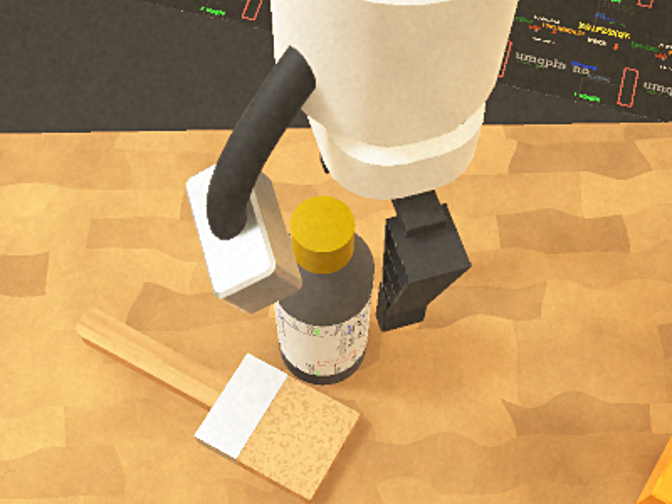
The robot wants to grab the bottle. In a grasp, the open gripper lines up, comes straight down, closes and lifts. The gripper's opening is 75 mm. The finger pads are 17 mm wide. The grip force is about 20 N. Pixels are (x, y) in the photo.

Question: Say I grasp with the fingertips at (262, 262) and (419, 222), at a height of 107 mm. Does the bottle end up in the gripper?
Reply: Yes
